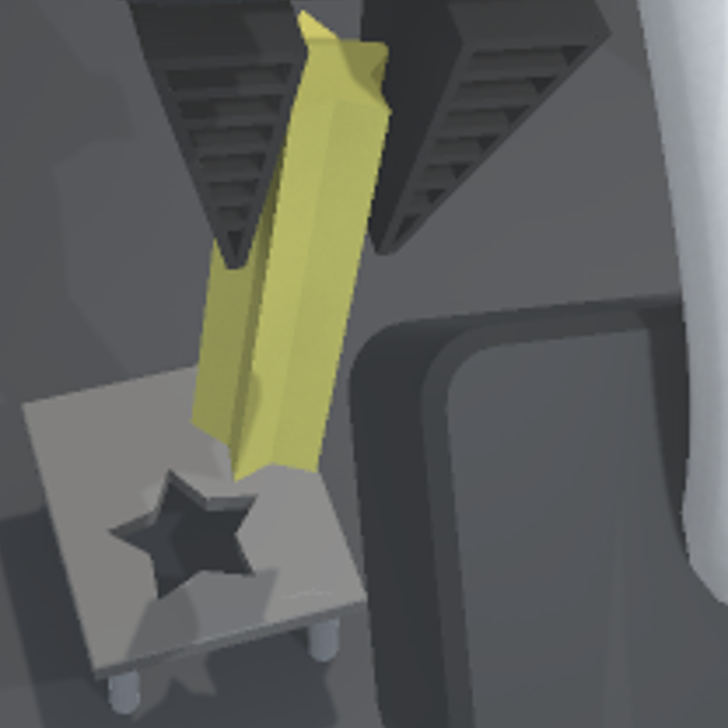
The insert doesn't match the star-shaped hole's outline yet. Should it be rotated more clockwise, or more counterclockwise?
It should be rotated more counterclockwise.

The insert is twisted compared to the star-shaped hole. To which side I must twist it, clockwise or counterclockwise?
Counterclockwise

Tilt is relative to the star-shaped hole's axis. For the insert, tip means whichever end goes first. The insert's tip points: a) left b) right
a

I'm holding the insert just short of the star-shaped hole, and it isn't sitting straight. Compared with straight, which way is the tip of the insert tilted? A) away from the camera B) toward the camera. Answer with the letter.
B

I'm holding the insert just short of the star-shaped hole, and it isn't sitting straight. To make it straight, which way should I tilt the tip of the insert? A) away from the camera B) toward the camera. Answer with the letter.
A

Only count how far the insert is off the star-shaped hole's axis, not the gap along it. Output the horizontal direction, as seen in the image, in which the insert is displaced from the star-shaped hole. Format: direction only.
right

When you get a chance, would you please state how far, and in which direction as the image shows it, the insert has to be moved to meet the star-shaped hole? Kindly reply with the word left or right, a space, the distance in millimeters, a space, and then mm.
left 12.2 mm

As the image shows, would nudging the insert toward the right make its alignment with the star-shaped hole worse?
Yes
